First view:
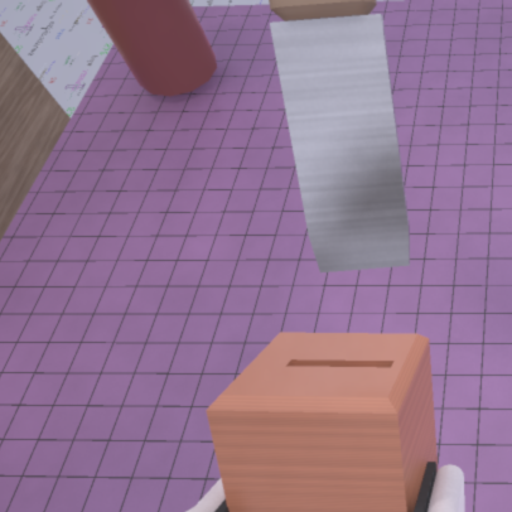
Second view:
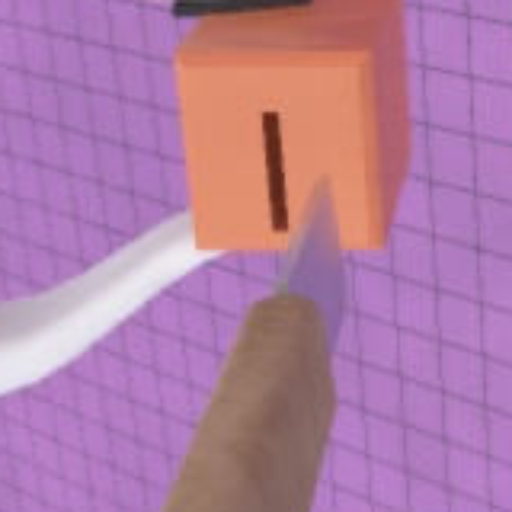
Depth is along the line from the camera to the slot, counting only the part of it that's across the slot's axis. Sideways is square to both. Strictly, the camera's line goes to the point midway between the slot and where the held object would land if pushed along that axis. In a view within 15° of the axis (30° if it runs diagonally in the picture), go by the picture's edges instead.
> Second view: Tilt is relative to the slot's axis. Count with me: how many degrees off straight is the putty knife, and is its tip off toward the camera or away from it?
4 degrees, away from the camera.
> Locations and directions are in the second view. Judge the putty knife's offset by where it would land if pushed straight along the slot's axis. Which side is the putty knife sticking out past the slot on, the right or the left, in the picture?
right
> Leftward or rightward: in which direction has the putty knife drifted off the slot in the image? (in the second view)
Rightward
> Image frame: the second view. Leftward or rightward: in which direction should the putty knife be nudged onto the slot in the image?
Leftward
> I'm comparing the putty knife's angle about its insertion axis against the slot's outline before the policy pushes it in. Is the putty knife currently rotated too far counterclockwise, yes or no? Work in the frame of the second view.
Yes.
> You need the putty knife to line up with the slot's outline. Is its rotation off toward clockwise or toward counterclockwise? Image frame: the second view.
It's off toward counterclockwise.
